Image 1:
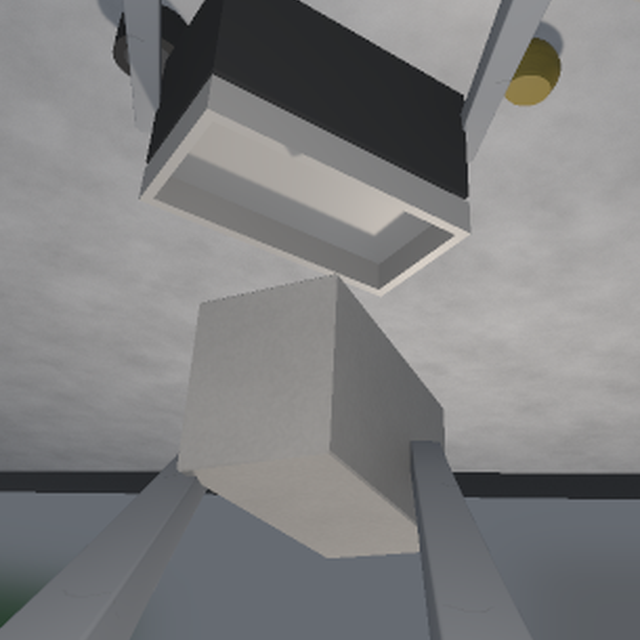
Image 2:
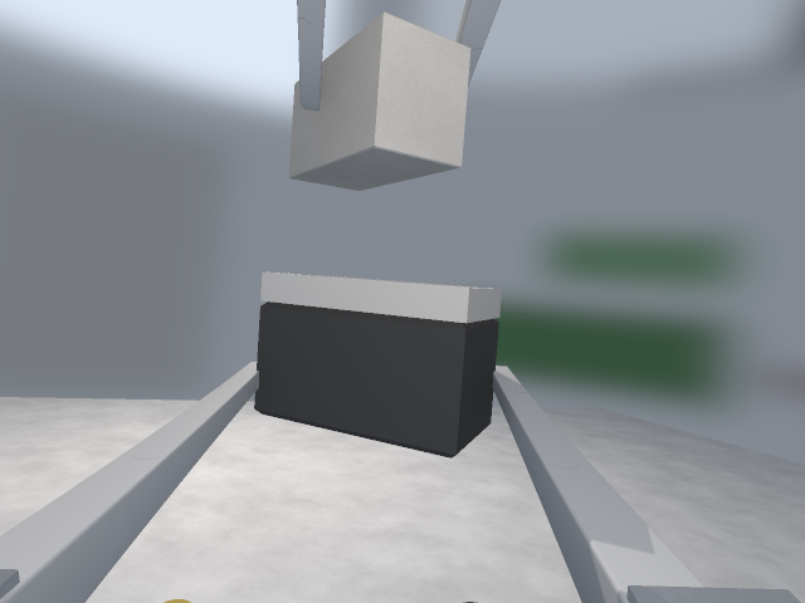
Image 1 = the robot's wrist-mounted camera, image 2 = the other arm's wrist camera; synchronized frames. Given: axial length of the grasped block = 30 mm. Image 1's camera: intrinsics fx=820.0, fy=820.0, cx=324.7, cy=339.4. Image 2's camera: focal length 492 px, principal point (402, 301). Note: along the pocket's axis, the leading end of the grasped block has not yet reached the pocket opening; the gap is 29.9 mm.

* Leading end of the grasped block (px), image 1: (334, 360)
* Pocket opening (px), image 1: (307, 217)
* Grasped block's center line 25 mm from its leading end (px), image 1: (329, 487)
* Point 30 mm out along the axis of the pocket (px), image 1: (298, 347)
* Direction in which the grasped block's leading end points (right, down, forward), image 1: [0.04, -0.88, 0.48]
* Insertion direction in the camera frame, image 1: [0.04, -0.88, 0.48]
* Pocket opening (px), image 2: (383, 280)
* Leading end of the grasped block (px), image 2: (365, 173)
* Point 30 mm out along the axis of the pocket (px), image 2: (390, 173)
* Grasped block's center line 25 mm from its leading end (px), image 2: (371, 84)
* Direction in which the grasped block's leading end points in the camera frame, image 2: [-0.07, 1.00, 0.05]
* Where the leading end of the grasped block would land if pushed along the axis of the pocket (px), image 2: (358, 278)
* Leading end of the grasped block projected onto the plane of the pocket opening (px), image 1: (340, 231)
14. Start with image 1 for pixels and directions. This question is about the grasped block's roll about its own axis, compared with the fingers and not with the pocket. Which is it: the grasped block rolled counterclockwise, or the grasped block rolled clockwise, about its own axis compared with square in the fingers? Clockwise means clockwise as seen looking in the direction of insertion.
Counterclockwise
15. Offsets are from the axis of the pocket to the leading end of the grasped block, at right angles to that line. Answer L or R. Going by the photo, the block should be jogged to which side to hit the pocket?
L
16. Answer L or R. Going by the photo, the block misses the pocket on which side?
R
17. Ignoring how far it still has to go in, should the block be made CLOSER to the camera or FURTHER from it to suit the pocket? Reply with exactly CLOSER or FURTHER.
CLOSER
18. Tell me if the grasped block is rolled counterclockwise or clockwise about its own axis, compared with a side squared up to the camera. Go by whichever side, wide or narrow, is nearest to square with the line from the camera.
Counterclockwise
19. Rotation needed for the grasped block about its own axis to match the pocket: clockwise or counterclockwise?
Counterclockwise
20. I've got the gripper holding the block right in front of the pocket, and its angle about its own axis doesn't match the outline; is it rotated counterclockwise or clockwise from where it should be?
It's rotated 32° clockwise from where it should be.
